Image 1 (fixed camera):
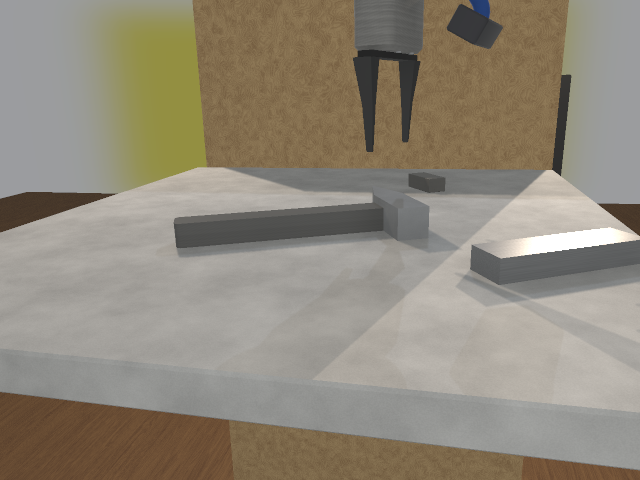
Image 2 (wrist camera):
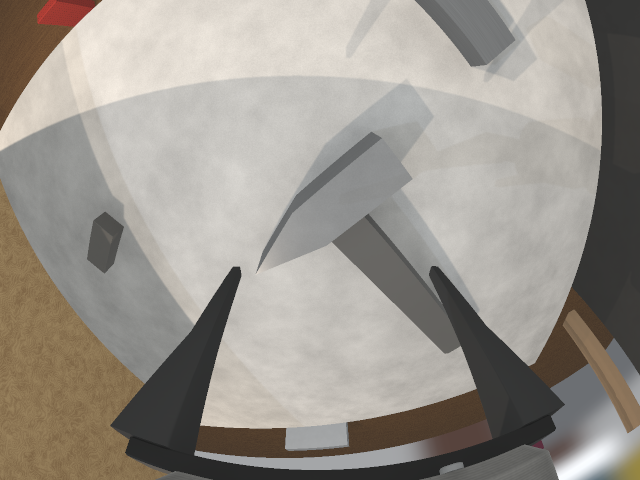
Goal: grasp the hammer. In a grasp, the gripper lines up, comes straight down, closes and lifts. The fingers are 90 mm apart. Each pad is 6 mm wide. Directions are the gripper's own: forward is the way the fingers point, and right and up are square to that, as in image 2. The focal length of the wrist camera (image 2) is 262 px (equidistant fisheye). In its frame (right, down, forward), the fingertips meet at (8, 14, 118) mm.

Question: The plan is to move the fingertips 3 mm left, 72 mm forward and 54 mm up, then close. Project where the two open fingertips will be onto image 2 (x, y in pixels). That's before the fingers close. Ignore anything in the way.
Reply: (257, 131) and (398, 134)

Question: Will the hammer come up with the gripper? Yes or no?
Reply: No
